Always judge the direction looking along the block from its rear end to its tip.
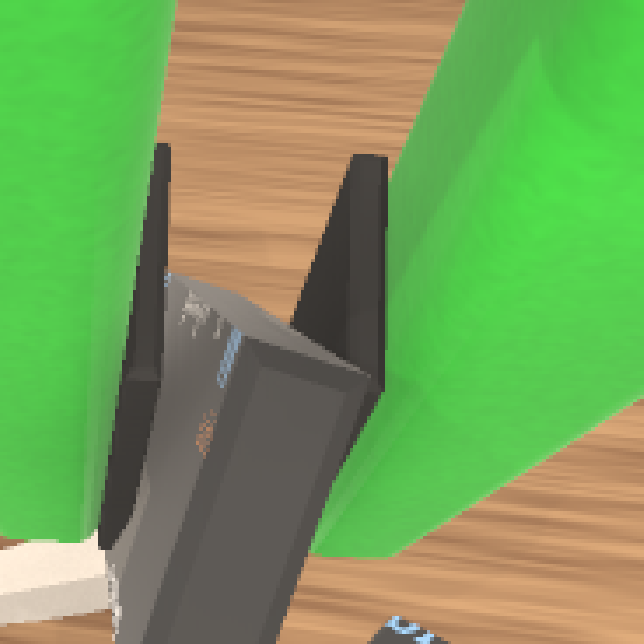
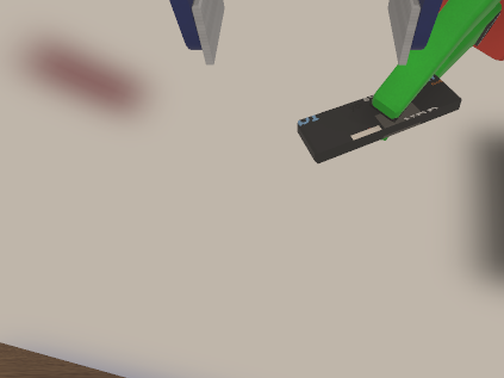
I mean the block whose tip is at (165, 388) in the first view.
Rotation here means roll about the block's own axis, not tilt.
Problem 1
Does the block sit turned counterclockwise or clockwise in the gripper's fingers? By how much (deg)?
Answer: 14.6° clockwise
